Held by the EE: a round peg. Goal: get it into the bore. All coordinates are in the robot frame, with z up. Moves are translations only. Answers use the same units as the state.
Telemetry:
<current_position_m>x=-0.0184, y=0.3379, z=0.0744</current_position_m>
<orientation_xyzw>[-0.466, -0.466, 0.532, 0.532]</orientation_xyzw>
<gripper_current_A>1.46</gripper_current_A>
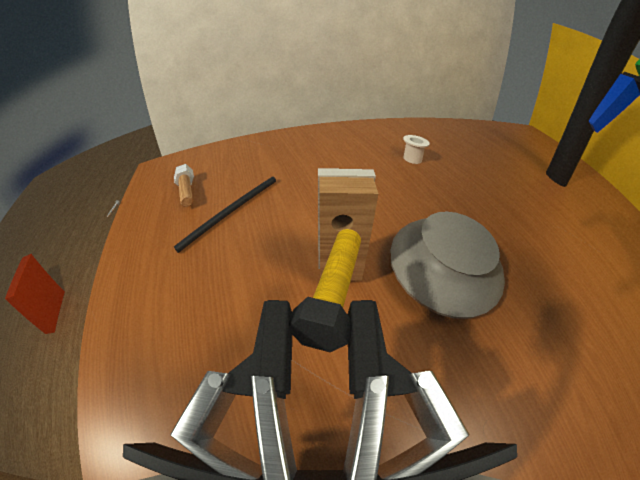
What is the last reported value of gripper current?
1.46 A

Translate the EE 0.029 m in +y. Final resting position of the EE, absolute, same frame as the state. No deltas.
x=-0.0184, y=0.3669, z=0.0744
